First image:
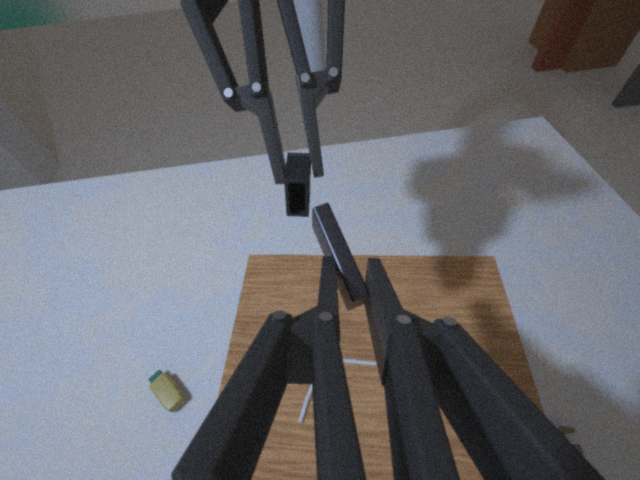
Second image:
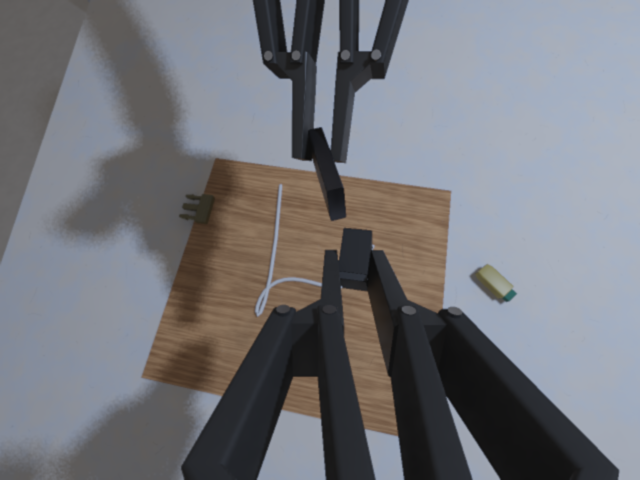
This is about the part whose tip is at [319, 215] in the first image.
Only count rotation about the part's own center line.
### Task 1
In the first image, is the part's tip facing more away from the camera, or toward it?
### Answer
away
